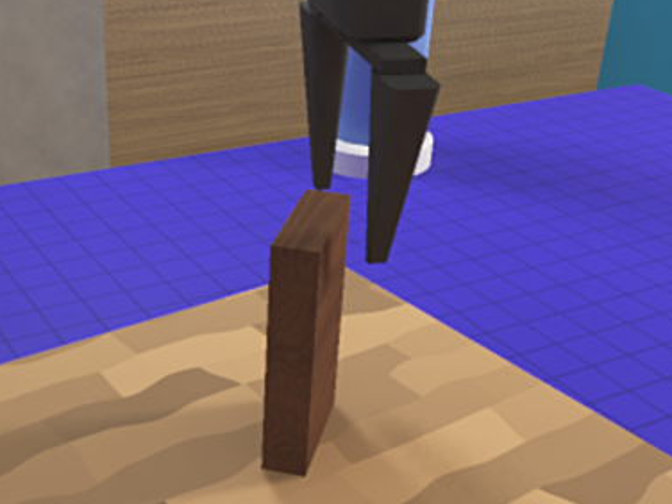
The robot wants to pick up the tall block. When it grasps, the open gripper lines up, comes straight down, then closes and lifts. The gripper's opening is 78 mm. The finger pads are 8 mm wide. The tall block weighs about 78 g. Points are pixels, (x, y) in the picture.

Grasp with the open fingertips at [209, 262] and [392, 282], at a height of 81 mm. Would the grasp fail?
No.
